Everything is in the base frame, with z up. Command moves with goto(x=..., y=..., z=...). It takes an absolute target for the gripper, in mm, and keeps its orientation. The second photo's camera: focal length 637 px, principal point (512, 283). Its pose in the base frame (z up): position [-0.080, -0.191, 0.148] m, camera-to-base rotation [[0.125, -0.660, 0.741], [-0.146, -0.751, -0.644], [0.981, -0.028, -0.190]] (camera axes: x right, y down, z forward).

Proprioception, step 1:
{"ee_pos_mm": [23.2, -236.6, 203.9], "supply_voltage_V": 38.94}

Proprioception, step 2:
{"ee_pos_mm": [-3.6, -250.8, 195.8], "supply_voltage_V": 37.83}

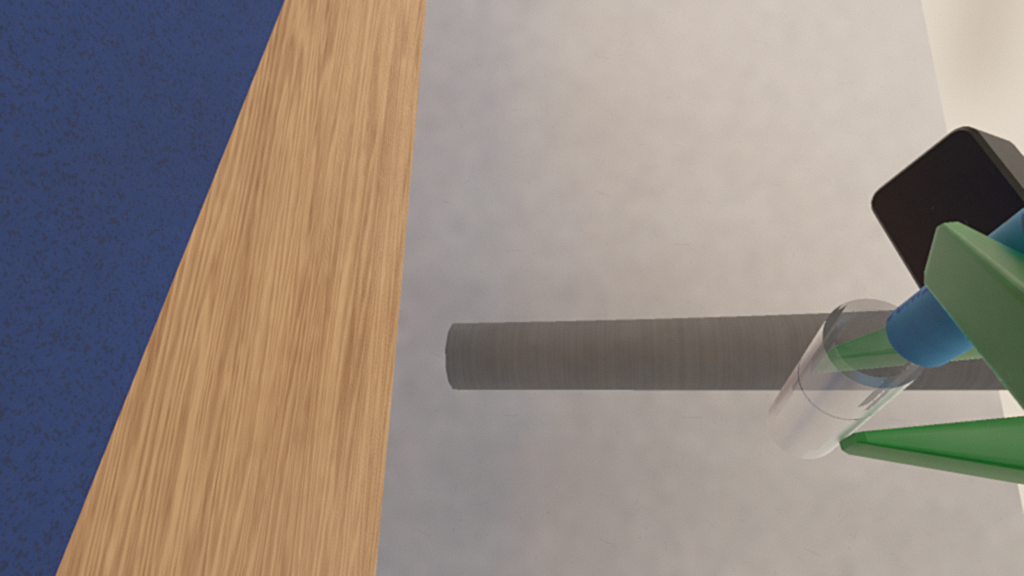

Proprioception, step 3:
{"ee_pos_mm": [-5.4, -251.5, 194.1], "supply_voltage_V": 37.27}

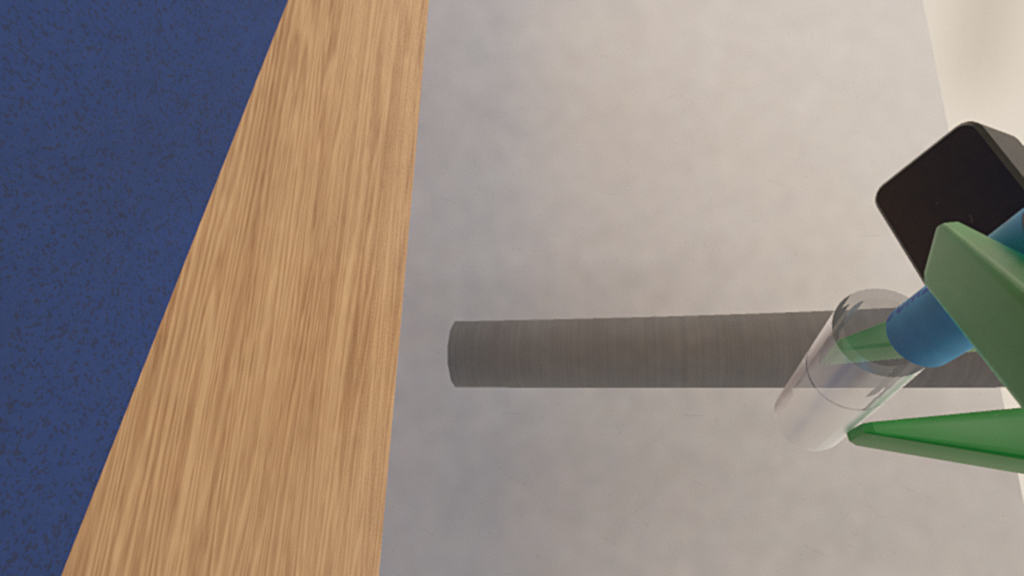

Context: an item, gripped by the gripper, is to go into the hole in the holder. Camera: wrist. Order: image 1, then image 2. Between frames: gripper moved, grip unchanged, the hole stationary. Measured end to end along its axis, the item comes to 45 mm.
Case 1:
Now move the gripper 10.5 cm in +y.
goto(x=-5.4, y=-146.5, z=194.1)
